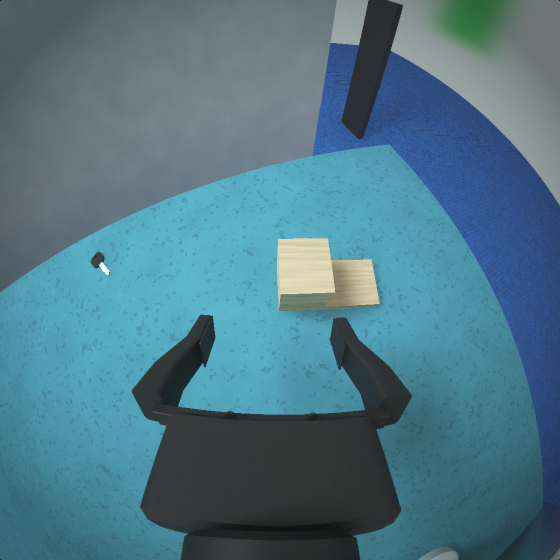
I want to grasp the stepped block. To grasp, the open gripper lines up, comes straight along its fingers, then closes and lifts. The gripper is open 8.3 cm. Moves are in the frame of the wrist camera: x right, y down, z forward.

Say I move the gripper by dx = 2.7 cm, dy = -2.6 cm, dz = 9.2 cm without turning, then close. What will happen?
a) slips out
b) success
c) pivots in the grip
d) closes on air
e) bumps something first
b
